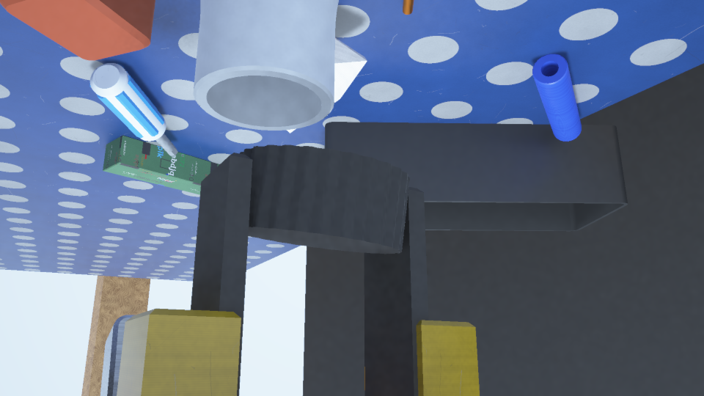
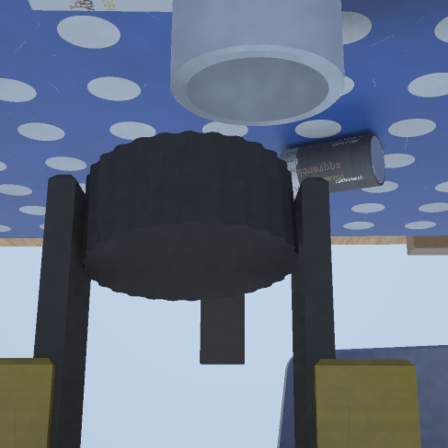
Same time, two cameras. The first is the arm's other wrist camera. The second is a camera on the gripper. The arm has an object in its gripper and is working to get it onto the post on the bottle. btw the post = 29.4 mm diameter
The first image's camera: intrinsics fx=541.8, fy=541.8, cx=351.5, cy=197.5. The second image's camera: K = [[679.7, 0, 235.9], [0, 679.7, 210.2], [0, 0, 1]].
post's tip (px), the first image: (264, 103)
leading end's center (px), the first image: (324, 169)
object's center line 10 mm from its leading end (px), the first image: (318, 217)
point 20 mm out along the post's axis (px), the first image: (260, 194)
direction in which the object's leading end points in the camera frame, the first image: [0.13, -0.98, 0.17]
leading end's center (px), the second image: (189, 185)
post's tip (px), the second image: (257, 92)
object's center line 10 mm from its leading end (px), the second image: (191, 239)
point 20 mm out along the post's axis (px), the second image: (258, 205)
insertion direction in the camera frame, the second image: [0.00, -0.96, 0.28]
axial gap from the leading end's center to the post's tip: 14.6 mm
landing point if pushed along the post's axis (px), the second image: (191, 107)
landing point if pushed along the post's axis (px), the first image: (326, 104)

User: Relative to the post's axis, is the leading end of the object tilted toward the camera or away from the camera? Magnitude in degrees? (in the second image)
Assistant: away, 9°

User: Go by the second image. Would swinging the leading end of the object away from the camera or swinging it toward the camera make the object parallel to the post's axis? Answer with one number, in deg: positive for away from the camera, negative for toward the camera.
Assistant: -9

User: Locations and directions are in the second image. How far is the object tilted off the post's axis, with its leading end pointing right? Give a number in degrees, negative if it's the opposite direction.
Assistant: -3

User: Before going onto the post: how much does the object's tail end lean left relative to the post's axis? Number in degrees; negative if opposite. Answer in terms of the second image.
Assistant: -3

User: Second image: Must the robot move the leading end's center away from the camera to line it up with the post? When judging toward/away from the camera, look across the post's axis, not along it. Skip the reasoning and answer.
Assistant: no

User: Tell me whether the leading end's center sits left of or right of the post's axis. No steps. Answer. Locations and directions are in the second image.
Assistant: left

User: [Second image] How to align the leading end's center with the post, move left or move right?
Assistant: right

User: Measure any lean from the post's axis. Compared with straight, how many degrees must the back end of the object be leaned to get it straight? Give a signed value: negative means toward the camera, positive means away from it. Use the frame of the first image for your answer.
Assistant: -7°

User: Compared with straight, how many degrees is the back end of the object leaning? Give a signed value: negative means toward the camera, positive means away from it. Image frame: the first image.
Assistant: +7°
